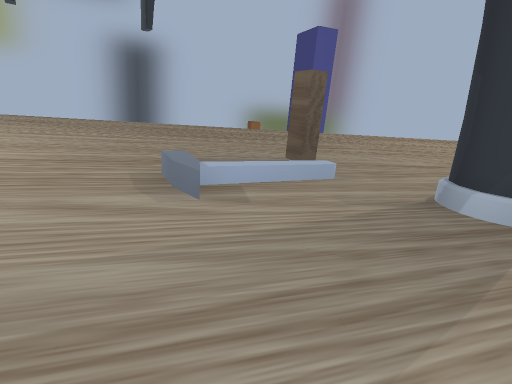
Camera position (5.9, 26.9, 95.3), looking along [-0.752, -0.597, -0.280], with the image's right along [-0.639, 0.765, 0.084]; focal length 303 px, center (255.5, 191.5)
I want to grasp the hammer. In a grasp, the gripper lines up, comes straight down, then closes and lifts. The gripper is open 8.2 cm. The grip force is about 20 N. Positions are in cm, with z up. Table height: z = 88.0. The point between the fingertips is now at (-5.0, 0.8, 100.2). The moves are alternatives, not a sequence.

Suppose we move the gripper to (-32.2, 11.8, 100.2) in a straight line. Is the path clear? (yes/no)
yes

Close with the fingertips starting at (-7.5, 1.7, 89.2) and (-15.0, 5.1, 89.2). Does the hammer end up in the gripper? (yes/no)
yes

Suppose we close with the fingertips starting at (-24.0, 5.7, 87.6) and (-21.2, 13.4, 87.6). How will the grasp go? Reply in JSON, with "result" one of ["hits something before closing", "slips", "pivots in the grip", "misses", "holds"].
{"result": "hits something before closing"}

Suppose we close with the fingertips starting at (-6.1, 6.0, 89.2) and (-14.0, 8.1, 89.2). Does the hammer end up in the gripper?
No

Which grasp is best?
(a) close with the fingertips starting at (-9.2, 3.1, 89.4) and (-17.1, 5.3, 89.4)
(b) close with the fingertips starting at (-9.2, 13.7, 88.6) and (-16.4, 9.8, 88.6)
(a)

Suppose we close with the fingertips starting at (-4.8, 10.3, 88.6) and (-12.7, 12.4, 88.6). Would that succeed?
No.

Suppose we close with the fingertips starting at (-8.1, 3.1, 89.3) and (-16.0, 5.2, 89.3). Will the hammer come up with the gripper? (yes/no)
yes

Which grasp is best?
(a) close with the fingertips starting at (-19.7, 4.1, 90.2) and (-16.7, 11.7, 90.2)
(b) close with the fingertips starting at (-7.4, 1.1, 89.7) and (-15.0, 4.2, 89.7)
(b)
